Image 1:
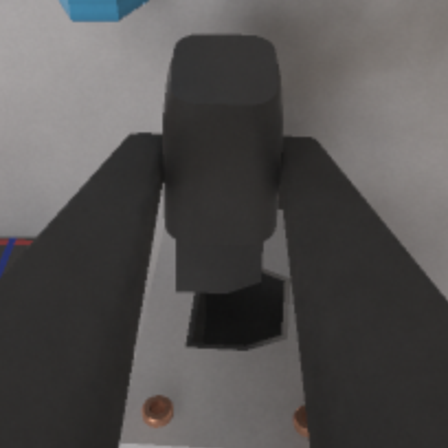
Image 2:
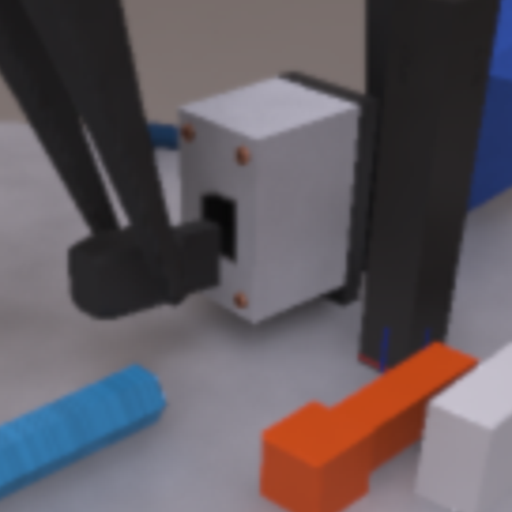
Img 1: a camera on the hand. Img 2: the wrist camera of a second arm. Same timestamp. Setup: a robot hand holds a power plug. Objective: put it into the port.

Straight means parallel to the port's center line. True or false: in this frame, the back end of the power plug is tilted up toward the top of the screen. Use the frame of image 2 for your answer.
True
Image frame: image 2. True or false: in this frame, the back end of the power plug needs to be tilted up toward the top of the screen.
False
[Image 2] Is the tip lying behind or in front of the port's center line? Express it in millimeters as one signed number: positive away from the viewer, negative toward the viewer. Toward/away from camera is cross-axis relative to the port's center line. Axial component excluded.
-1.5
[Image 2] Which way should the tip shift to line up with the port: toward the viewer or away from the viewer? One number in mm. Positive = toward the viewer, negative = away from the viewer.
-1.5
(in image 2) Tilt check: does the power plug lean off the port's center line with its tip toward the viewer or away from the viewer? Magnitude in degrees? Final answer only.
1 degree toward
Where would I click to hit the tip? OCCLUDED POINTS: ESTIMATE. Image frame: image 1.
(219, 255)
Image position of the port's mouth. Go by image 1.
(240, 305)
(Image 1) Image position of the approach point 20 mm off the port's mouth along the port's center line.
(238, 219)
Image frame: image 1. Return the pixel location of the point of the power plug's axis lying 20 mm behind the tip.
(221, 171)
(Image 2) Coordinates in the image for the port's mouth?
(218, 224)
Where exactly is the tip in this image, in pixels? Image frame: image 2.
(206, 249)
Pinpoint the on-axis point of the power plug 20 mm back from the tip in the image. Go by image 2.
(149, 264)
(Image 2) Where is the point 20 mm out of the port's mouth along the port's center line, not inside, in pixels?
(164, 244)
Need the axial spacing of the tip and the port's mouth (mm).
7.8
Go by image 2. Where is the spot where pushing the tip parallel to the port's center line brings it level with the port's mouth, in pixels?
(226, 241)
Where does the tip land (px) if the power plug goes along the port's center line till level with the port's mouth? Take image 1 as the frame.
(220, 287)
